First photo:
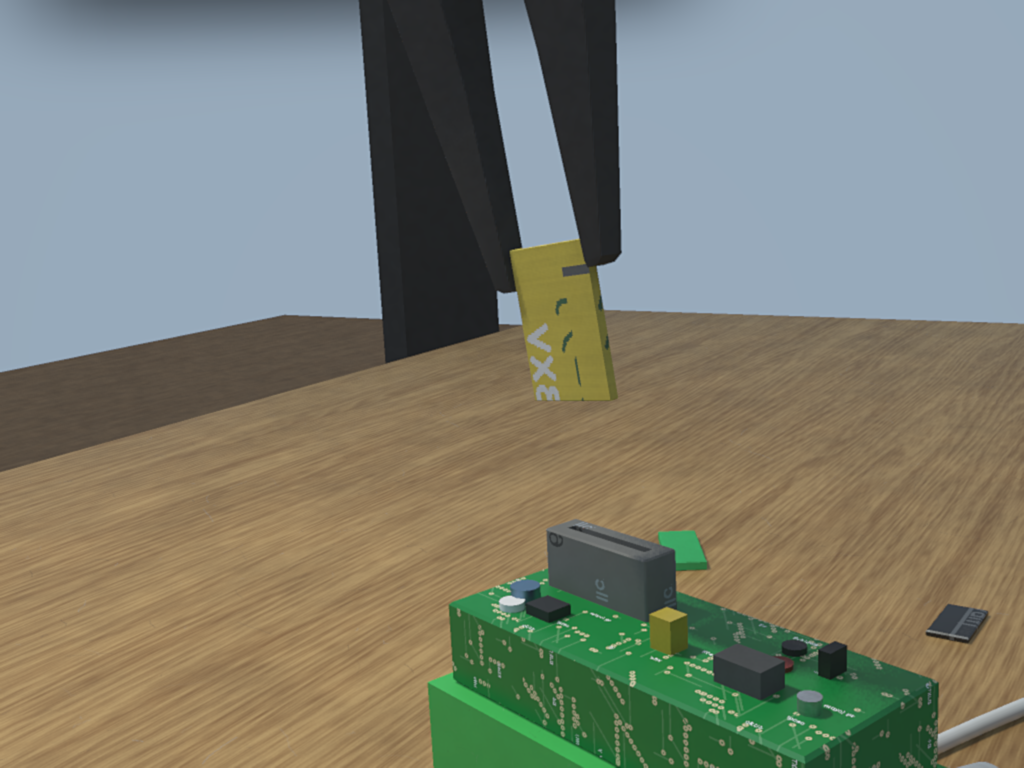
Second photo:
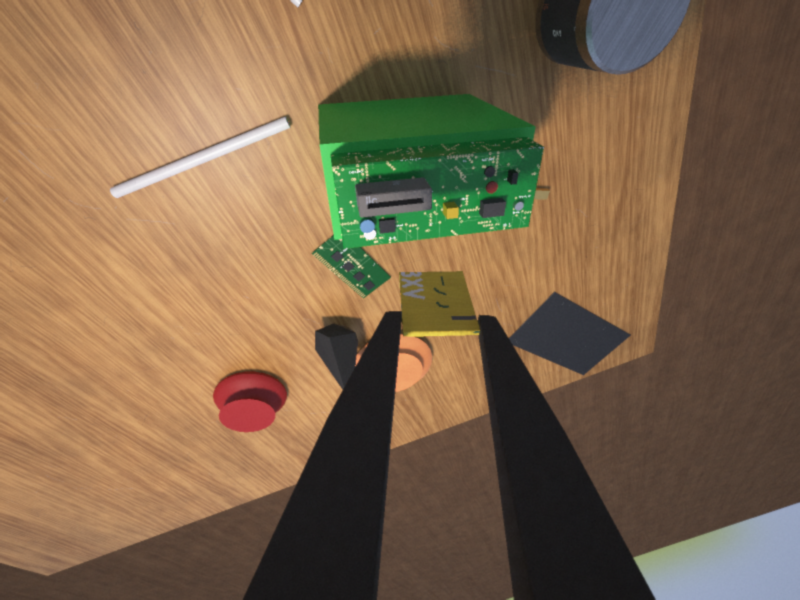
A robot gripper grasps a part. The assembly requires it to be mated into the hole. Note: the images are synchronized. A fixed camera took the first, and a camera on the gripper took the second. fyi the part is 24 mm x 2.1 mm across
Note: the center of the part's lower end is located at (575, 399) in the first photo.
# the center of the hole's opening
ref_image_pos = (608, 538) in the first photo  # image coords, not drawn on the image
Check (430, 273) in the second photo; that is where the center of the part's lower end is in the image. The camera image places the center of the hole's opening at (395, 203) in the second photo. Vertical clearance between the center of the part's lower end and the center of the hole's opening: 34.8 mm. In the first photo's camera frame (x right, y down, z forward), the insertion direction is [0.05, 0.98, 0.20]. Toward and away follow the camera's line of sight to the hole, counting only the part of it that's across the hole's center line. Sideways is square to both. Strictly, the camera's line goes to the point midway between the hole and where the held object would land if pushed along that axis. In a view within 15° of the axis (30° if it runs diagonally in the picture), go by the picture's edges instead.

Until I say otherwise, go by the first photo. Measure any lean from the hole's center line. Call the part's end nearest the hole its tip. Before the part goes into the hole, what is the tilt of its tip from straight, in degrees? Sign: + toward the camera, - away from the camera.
+4°

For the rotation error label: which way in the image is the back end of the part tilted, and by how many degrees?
Left, 7°

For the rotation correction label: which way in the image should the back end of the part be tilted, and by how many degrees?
Right, 7°

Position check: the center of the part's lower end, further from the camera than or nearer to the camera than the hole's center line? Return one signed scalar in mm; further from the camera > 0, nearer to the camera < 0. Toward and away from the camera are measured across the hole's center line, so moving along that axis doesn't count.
-14.7

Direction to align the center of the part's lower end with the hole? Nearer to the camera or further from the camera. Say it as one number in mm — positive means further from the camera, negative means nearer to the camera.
+14.7

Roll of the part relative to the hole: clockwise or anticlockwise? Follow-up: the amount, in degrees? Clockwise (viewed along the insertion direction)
Clockwise, 2°
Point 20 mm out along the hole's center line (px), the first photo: (605, 450)
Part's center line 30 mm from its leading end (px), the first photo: (550, 253)
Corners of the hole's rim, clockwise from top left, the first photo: (567, 527), (575, 525), (652, 549), (644, 552)
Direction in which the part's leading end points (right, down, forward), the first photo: [0.17, 0.98, 0.11]
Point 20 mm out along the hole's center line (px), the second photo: (404, 223)
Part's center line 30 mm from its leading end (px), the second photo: (440, 329)
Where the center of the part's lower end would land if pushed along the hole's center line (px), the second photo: (411, 231)
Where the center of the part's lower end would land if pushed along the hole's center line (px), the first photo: (581, 562)

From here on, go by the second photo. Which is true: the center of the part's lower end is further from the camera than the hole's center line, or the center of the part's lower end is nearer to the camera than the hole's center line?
Further

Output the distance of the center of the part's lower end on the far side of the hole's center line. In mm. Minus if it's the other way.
+15.8

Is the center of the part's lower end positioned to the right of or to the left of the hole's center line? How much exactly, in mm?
Right, 1.3 mm

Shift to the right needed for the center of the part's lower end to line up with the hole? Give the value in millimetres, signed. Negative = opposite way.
-1.3
